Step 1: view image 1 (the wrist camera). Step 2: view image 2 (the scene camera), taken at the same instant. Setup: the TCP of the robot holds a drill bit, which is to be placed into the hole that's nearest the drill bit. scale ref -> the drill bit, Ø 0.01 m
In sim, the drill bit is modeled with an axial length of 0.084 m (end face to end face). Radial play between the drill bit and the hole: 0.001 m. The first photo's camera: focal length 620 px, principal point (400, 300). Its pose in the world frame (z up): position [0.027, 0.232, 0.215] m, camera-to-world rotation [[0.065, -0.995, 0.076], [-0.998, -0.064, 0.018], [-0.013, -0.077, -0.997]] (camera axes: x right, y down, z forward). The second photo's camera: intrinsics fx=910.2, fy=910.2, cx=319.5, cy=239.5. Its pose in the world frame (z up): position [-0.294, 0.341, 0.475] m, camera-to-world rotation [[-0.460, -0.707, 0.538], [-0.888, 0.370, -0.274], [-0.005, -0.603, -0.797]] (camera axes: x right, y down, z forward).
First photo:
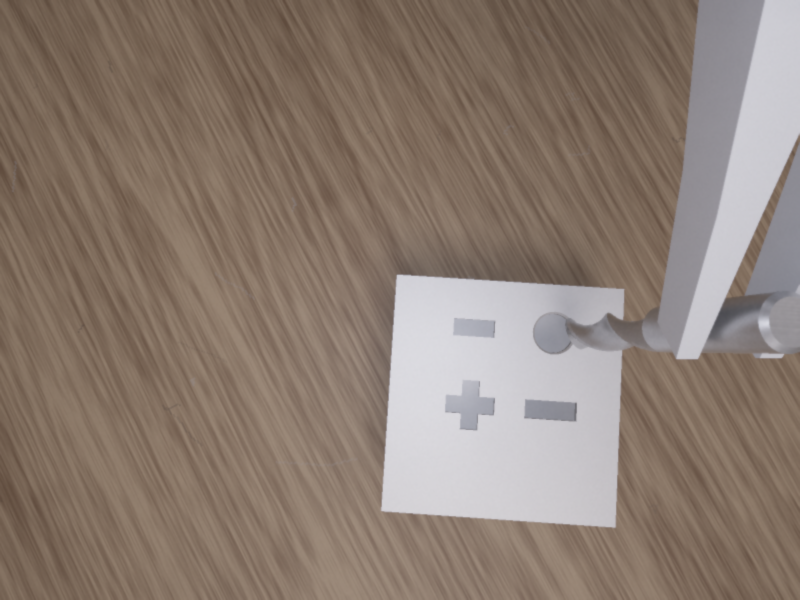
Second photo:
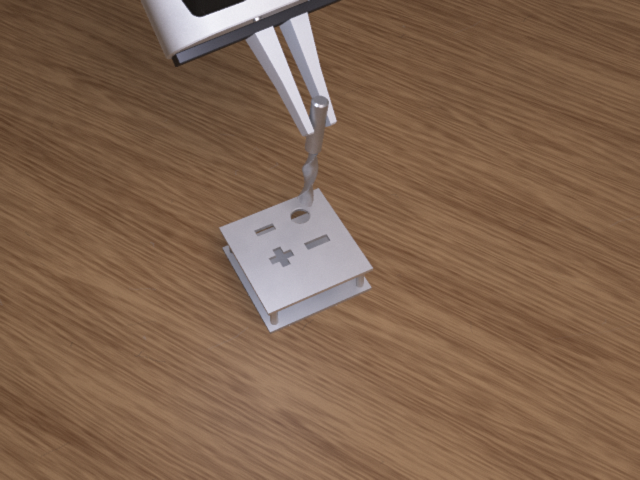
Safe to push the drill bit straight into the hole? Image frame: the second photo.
Not yet. Tilt the drill bit's back end 7 deg left and 4 deg closer to the camera, pivoting on its leading end. Shift the drill bit 3.2 mm left and 1.3 mm closer to the camera. Then slide it straight in.
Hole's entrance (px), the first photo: (554, 333)
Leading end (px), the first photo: (575, 333)
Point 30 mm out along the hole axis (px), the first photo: (581, 330)
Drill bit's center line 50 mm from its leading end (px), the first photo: (671, 328)
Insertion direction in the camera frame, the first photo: [0.01, 0.08, 1.00]
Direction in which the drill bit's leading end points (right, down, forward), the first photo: [-0.13, 0.08, 0.99]
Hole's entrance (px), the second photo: (300, 215)
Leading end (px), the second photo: (304, 202)
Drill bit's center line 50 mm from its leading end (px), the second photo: (313, 144)
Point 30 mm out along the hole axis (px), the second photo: (299, 184)
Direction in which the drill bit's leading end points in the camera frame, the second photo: [-0.12, 0.66, 0.75]
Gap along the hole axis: 11.0 mm
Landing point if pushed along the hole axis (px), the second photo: (305, 213)
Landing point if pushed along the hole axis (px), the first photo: (565, 334)
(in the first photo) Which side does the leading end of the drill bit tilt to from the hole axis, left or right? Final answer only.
Left
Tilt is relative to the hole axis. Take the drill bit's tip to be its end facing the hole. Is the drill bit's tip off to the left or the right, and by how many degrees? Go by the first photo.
The left, 8°
